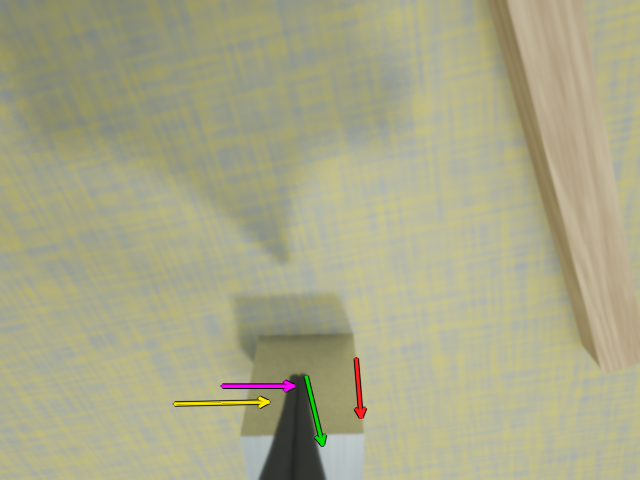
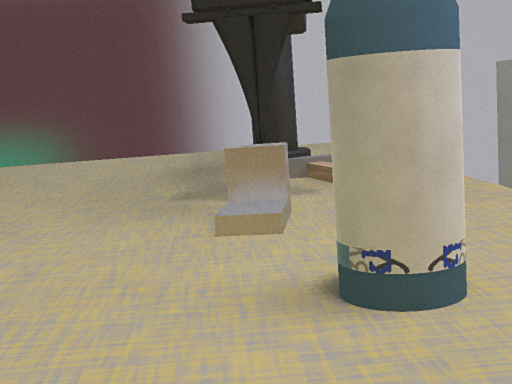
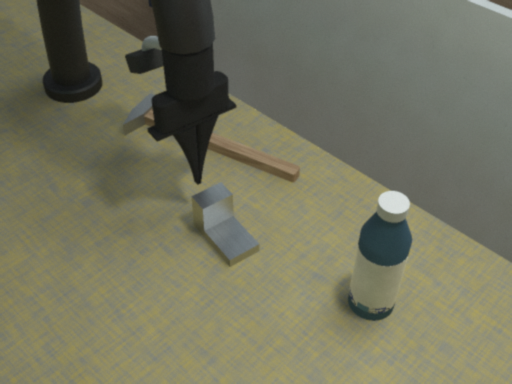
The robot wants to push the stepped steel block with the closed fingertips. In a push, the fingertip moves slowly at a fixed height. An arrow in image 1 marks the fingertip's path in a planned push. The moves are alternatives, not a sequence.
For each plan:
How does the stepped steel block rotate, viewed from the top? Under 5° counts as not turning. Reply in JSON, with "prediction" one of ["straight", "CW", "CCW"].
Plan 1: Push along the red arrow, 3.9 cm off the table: {"prediction": "CW"}
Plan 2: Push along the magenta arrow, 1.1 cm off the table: {"prediction": "CW"}
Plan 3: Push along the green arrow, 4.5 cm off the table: {"prediction": "CW"}
